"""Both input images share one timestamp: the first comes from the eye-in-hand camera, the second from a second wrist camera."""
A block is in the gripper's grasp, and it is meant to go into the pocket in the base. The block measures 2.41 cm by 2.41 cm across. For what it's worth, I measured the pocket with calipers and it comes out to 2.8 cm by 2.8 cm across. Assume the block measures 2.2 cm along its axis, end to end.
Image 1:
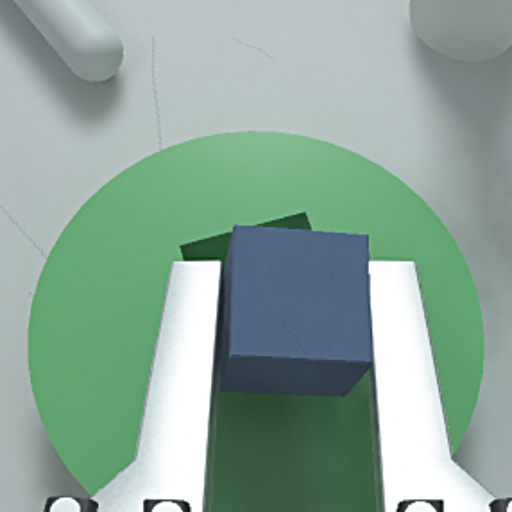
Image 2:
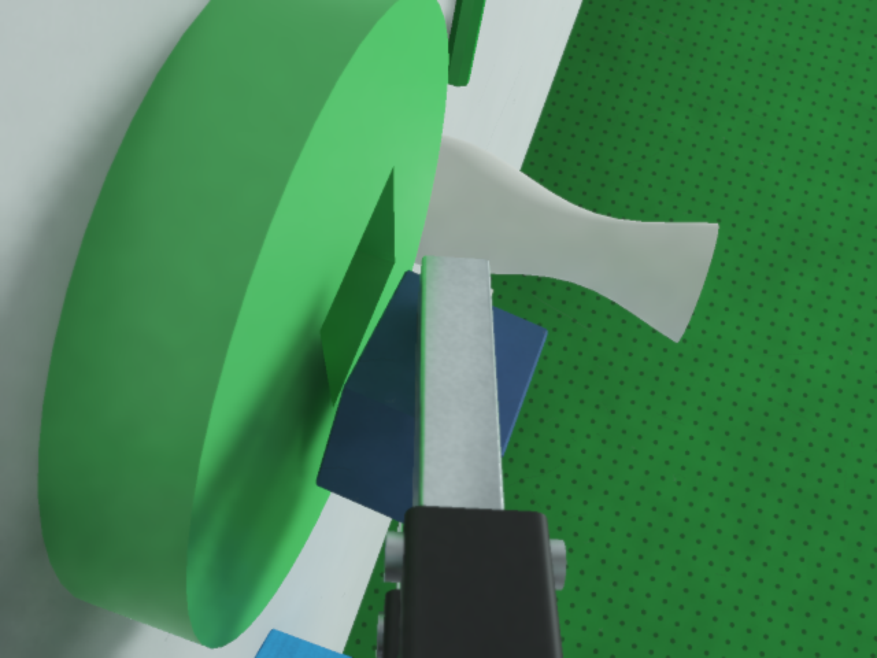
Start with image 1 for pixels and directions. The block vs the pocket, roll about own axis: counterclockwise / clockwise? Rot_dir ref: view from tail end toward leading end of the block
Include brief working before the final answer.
Across its leading end, its midline runs from (220, 331) to (343, 338)
Matched to the pocket, that would run from (223, 350) to (339, 320)
So it's rolled about 18° clockwise
=> Clockwise
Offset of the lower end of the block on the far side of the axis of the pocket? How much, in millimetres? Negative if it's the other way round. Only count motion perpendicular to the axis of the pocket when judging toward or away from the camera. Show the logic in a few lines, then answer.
Image 1: leading end at (282, 335), pocket at (262, 286)
Image 2: leading end at (359, 377), pocket at (361, 292)
Let g be the gap along the axis, d the offset away from image 1's camera, and s the offset to the right in image 1
s ≈ 4.6 mm
In image 1 it looks -9.4 mm out along the axis: 0.39 g + 0.92 d - 0.03 s = -9.4
In image 2 it looks 3.5 mm out along the axis: 0.98 g + 0.14 d + 0.14 s = 3.5
Solving: g = 4.6 mm, d = -12.0 mm
=> -12.0
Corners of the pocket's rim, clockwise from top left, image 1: (179, 245), (305, 211), (349, 328), (215, 367)
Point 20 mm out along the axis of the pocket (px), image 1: (263, 243)
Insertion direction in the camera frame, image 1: [-0.04, 0.42, 0.90]
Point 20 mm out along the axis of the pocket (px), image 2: (488, 334)
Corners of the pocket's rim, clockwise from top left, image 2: (393, 165), (395, 262), (333, 408), (319, 331)
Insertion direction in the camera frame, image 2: [-0.94, -0.31, 0.11]
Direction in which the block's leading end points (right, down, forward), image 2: [-0.92, -0.40, 0.03]
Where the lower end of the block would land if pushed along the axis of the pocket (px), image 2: (329, 367)
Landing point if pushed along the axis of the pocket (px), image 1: (281, 343)
